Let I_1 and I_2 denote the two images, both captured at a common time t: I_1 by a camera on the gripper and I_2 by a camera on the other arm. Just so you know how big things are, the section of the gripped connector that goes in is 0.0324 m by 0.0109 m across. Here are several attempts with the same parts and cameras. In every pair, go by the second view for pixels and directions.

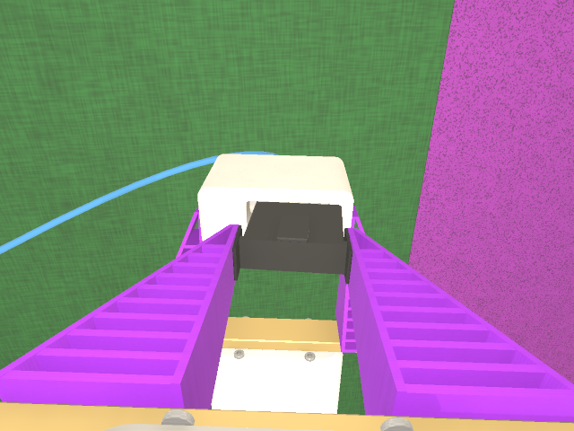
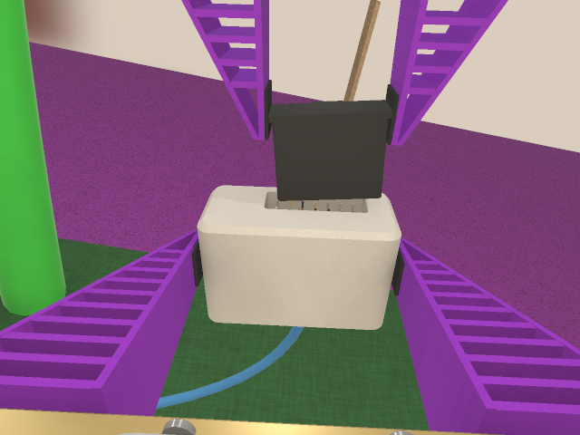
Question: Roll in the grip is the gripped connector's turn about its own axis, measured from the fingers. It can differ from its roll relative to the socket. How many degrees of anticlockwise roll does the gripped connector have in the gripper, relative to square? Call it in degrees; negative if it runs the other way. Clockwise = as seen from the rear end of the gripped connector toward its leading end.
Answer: 1
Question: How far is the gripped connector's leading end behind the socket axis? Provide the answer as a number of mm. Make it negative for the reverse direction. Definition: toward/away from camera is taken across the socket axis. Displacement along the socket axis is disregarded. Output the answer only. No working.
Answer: 2
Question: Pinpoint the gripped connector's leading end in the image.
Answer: (328, 191)
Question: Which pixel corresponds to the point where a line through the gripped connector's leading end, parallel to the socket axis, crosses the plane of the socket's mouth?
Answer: (327, 199)

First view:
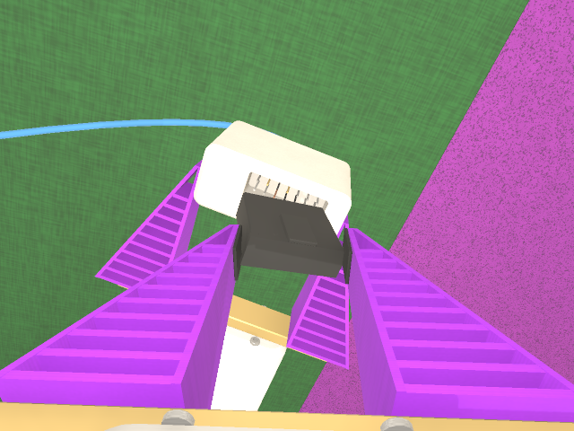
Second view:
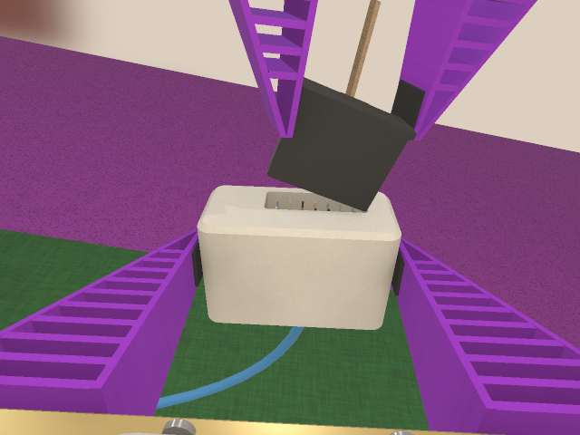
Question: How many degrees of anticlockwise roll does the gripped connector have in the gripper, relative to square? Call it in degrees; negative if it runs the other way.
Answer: -19
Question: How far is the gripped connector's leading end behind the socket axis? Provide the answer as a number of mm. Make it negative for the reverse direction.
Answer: -2
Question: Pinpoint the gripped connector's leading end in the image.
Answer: (317, 186)
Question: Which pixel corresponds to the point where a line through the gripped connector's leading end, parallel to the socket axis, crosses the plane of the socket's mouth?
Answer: (316, 205)
